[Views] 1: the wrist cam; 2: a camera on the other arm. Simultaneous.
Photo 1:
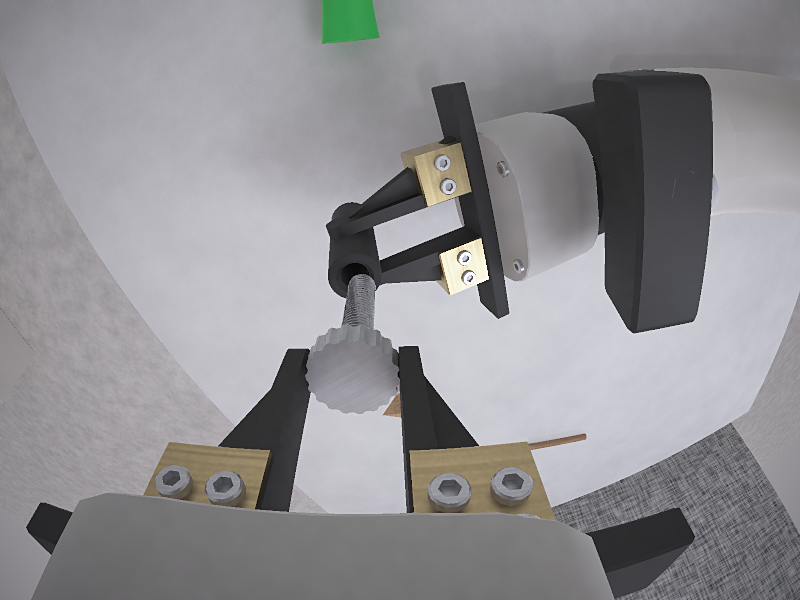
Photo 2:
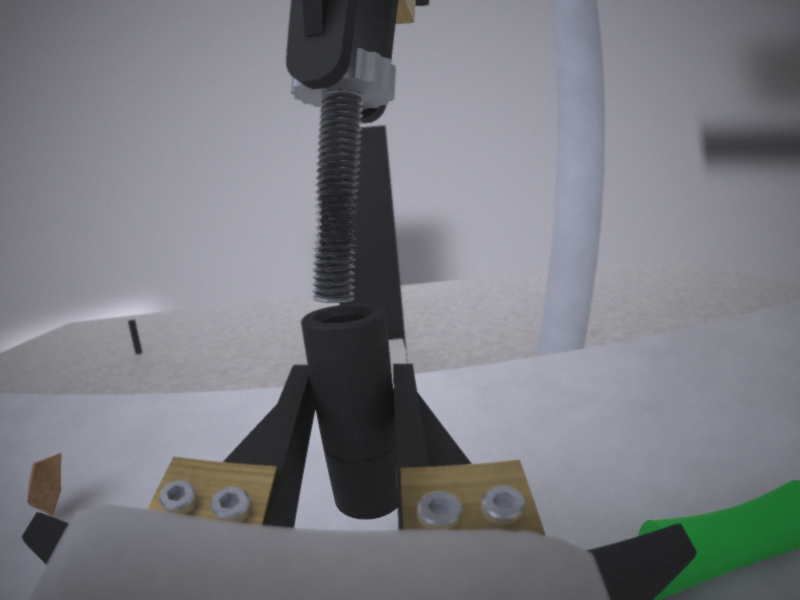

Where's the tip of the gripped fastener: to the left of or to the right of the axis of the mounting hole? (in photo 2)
left

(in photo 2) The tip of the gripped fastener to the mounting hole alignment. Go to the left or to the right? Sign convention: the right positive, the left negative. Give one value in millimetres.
1.5

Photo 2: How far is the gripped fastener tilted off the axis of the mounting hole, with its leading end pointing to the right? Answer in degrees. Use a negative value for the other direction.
-8

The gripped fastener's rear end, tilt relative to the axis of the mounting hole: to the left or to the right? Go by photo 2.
right

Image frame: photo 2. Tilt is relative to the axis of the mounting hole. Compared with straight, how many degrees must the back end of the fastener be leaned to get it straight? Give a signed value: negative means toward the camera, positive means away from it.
-2°

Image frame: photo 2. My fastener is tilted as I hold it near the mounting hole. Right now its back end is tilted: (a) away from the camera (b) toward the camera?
a

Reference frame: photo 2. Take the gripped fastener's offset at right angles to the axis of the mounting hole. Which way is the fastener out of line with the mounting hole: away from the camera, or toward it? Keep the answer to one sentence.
It is out of line toward the camera.

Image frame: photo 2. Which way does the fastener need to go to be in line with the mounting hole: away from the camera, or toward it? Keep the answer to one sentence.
It needs to go away from the camera.
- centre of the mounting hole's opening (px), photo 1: [355, 277]
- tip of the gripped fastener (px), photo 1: [362, 285]
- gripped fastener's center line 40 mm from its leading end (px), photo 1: [353, 368]
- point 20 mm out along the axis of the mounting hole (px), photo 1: [357, 316]
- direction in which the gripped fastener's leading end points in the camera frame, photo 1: [-0.03, -0.45, 0.89]
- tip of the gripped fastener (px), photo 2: [333, 299]
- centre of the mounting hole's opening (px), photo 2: [343, 314]
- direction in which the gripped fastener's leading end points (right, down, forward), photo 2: [-0.05, 0.98, 0.17]
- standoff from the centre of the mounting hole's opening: 3.4 mm
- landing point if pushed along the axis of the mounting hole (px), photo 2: [335, 317]
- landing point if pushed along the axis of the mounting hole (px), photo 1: [361, 279]
